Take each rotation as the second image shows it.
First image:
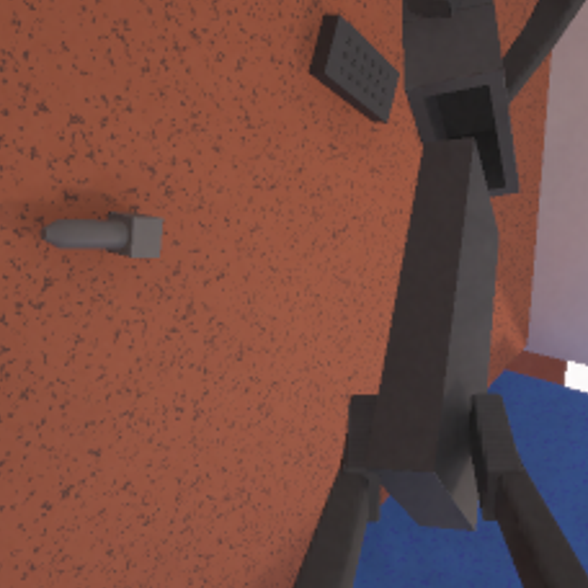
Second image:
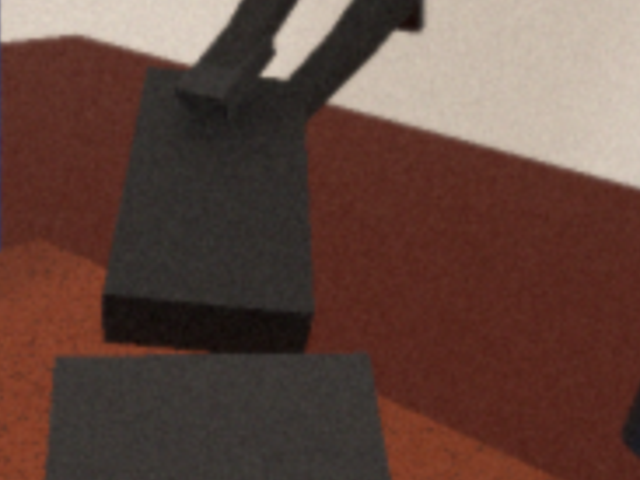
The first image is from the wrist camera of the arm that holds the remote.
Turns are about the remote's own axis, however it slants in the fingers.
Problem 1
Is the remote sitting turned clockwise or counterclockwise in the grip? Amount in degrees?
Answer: Clockwise, 17.0°

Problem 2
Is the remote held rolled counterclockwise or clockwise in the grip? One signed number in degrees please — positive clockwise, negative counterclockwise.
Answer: 17.0
